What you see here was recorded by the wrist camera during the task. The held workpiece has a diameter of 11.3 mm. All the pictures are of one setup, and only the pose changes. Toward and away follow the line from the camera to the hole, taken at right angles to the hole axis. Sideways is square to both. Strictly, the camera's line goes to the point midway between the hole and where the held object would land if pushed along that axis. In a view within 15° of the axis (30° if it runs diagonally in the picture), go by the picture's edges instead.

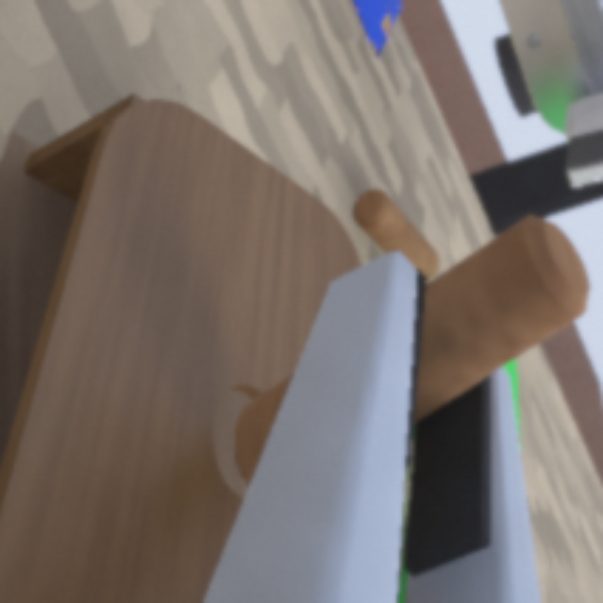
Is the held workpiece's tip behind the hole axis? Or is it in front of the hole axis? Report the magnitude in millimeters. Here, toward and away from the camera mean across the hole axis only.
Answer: in front, 2.5 mm

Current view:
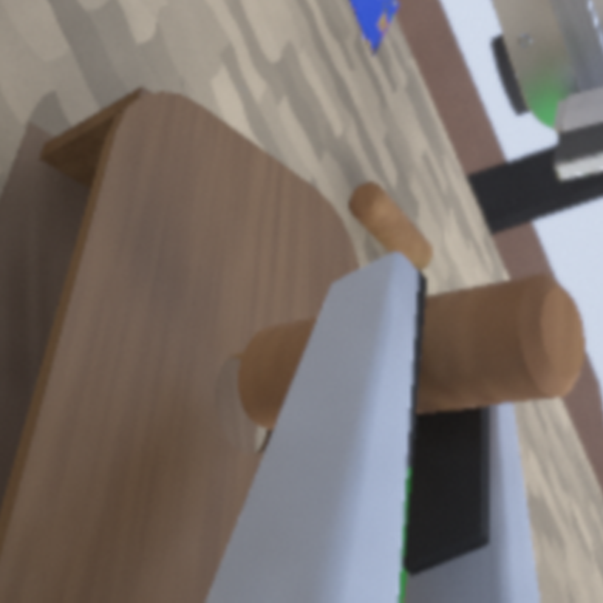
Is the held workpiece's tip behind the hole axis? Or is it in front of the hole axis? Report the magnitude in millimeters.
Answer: in front, 5.1 mm
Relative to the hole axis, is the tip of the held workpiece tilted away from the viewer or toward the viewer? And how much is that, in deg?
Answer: away, 13°

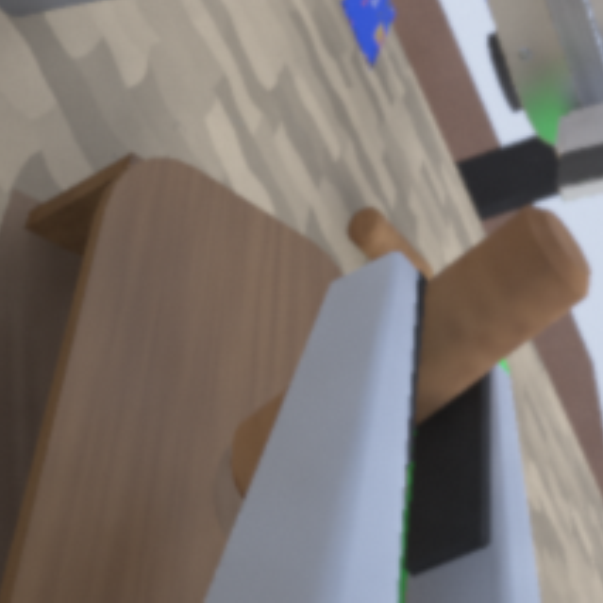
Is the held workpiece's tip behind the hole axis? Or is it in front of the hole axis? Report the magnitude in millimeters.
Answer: in front, 10.4 mm
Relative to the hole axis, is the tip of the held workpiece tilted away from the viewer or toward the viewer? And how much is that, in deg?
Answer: toward, 4°

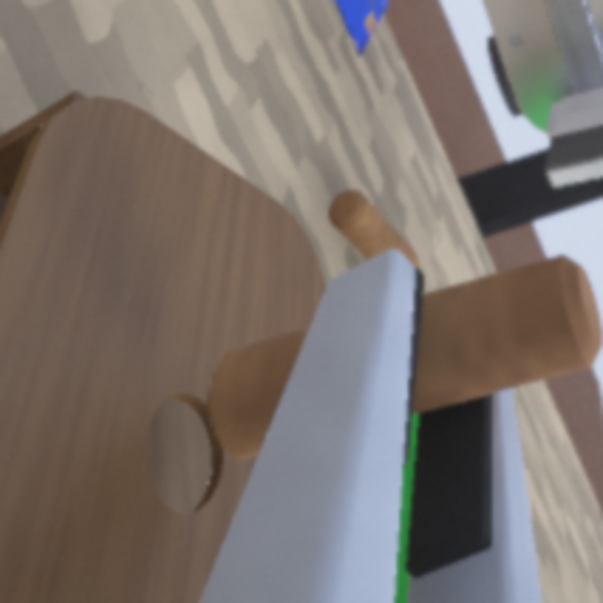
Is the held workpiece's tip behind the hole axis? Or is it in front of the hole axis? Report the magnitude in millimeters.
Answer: behind, 0.2 mm
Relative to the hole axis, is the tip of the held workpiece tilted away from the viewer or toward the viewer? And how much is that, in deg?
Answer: toward, 7°

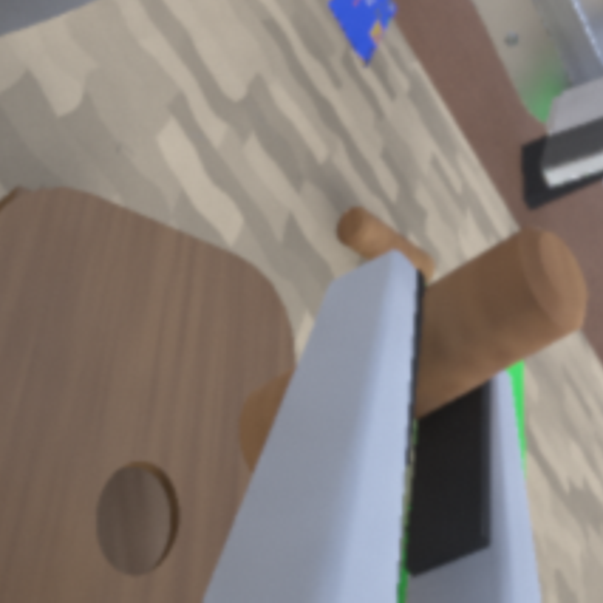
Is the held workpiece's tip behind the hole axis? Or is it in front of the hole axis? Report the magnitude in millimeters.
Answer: behind, 0.1 mm
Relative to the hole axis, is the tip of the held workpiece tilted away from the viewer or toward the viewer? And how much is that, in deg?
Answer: 0°

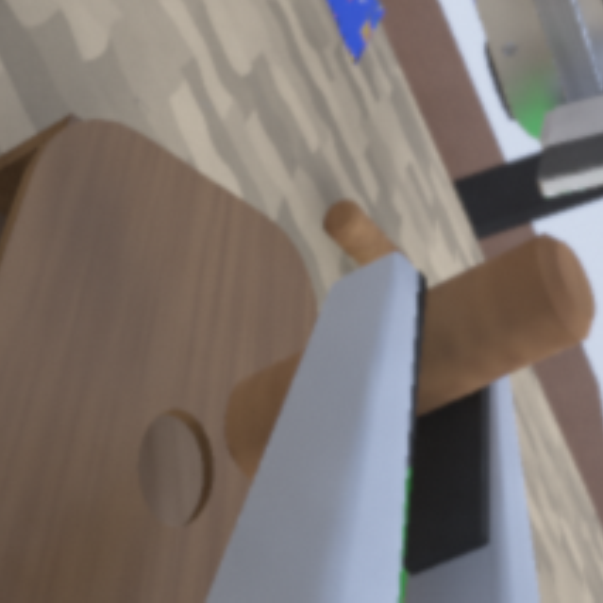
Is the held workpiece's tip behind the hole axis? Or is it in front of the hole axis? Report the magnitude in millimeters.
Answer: 0.0 mm
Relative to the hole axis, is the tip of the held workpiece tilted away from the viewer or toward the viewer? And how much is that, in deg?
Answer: 0°

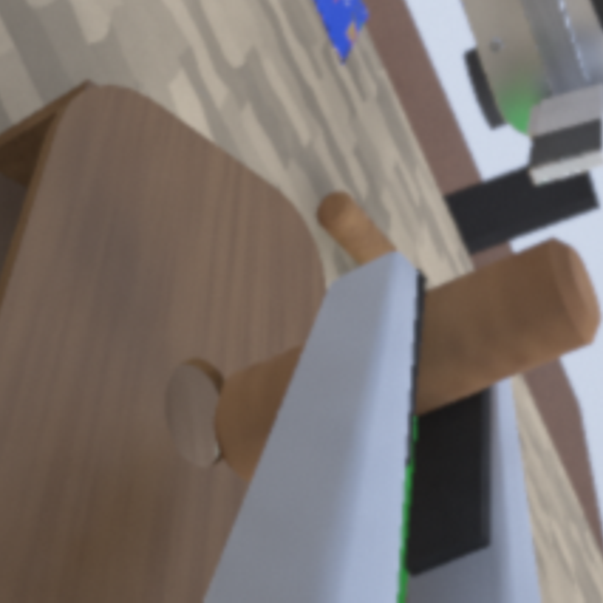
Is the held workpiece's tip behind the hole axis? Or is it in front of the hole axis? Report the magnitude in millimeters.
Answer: in front, 4.9 mm
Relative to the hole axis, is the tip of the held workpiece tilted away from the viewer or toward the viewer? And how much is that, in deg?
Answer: toward, 4°

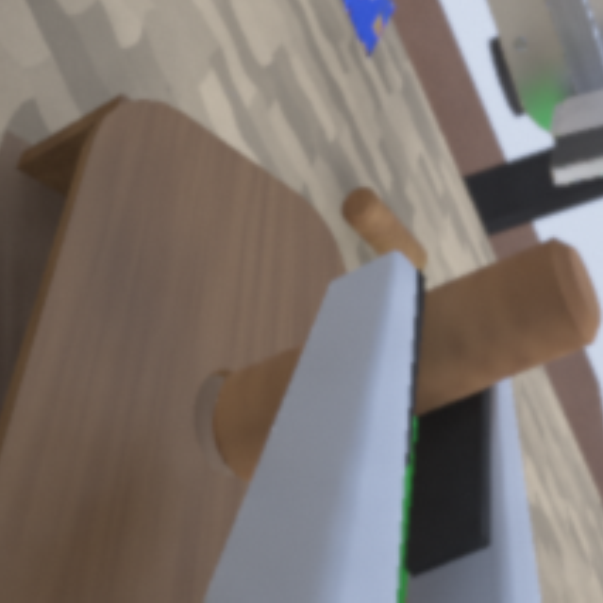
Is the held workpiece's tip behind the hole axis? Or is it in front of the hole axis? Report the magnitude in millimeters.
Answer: in front, 9.8 mm
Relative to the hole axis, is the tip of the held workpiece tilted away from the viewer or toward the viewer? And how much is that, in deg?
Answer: toward, 6°
